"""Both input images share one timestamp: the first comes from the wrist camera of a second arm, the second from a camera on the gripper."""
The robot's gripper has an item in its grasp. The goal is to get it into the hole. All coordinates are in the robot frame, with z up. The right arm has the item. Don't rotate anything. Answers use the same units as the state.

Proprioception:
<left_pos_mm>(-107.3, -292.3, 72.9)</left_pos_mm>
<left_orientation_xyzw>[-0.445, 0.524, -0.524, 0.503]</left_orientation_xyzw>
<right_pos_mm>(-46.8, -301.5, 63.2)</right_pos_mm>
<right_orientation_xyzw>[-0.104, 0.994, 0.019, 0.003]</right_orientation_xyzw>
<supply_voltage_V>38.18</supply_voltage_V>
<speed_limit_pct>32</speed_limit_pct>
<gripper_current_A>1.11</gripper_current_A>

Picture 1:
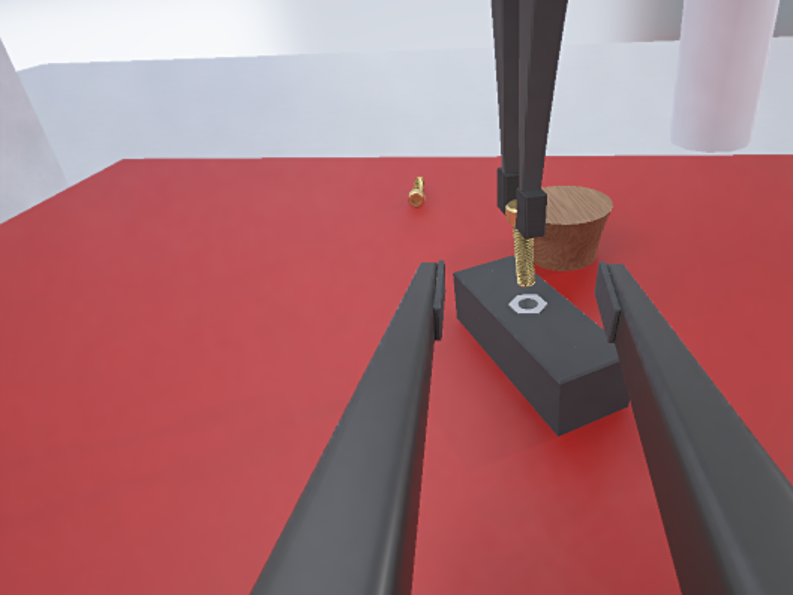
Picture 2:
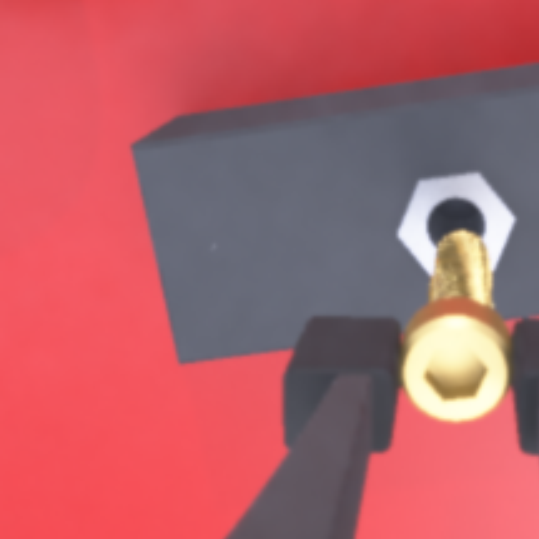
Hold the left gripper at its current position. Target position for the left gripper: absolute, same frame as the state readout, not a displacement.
(-107.3, -292.3, 72.9)
